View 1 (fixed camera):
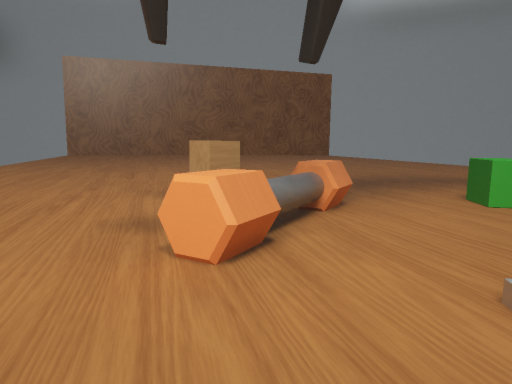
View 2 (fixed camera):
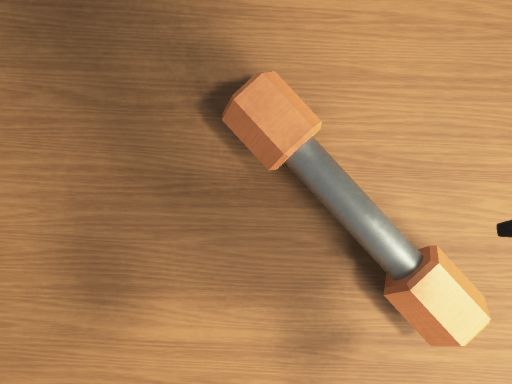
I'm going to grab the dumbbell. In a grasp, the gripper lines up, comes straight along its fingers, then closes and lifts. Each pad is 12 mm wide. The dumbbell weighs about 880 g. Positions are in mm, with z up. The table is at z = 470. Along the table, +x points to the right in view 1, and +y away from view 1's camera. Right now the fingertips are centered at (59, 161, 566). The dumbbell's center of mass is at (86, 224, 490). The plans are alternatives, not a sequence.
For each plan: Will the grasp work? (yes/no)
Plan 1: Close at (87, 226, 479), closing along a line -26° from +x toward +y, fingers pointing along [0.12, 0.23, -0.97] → yes
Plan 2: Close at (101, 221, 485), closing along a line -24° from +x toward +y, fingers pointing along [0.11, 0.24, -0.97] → yes
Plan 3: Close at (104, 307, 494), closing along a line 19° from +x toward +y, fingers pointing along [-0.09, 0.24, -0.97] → no
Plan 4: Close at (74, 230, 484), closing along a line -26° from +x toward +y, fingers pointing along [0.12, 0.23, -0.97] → yes
